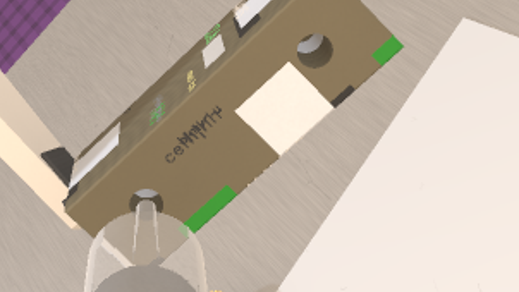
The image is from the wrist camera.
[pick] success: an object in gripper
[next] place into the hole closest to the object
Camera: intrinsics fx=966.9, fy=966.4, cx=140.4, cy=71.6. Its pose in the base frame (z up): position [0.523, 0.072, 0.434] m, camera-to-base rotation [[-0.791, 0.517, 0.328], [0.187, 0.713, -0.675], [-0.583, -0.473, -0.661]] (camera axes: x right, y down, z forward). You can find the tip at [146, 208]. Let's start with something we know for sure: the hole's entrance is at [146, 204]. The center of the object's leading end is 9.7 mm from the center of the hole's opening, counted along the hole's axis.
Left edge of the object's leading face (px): [136, 208]
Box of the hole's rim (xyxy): [129, 189, 163, 220]
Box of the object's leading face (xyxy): [136, 199, 155, 217]
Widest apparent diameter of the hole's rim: 34 px
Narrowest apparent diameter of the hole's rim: 31 px
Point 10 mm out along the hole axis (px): [146, 224]
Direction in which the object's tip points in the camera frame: [0.01, -0.28, 0.96]
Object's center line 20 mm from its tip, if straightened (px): [145, 252]
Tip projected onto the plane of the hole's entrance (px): [146, 189]

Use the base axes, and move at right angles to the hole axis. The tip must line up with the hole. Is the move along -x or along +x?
+x

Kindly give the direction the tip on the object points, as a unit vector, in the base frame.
[0.16, -0.85, -0.51]

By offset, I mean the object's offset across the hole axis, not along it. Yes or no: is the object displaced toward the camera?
Yes

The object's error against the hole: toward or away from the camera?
Toward

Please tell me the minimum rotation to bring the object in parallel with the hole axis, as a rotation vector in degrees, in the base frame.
[0, 0, 0]
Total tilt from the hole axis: 0.1°
